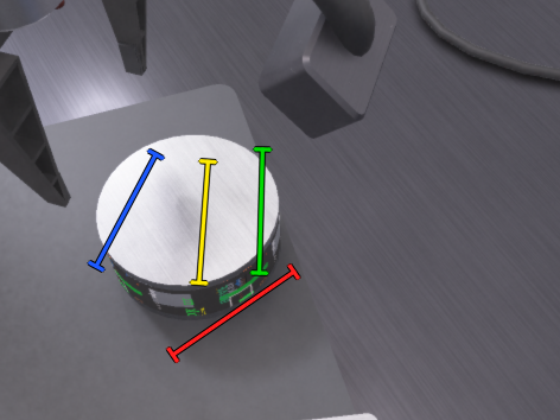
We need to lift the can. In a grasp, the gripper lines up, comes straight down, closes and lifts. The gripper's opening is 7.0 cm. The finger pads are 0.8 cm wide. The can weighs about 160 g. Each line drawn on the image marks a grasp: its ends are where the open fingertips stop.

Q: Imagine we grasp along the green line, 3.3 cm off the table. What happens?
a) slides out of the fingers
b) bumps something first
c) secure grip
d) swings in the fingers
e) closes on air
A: a
